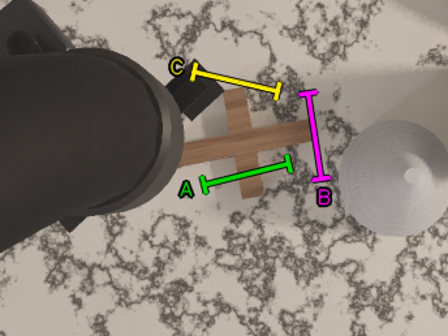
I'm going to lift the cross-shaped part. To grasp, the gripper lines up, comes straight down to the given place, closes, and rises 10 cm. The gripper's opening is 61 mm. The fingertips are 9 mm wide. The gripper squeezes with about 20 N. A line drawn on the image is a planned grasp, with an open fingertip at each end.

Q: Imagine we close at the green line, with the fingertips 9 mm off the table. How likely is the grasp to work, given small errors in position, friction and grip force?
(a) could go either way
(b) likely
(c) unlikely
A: b
